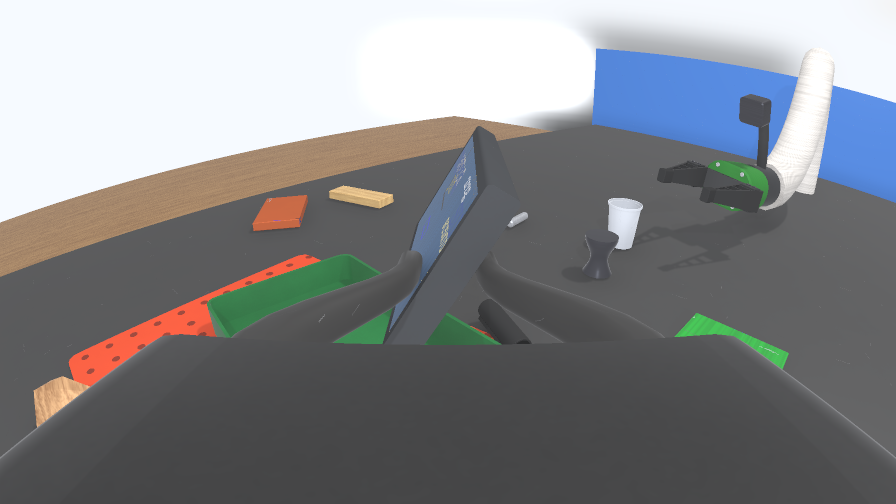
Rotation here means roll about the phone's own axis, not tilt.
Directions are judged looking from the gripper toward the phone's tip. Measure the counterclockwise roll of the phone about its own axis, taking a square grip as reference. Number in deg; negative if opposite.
-30.6
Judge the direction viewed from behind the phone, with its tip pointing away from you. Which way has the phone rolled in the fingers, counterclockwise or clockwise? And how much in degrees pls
clockwise, 30.6°
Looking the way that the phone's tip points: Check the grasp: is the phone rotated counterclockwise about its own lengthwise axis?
no
